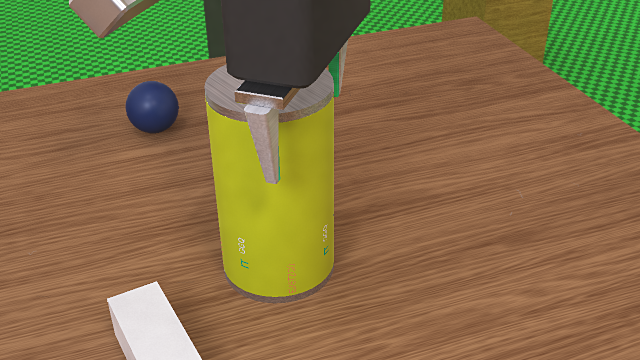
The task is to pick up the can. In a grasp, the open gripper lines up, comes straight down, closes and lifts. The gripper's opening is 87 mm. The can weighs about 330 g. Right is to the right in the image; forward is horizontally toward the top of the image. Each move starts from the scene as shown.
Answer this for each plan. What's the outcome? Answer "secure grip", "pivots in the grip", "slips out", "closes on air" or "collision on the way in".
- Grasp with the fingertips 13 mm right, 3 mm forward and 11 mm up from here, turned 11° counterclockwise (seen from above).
slips out
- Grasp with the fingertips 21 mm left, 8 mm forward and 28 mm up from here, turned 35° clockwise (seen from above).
closes on air
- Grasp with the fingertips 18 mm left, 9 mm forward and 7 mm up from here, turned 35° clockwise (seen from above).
secure grip
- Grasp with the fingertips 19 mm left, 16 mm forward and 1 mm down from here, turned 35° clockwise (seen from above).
secure grip
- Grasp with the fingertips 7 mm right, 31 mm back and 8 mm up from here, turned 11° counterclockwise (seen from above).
collision on the way in
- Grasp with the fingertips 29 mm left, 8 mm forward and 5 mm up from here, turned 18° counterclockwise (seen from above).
secure grip
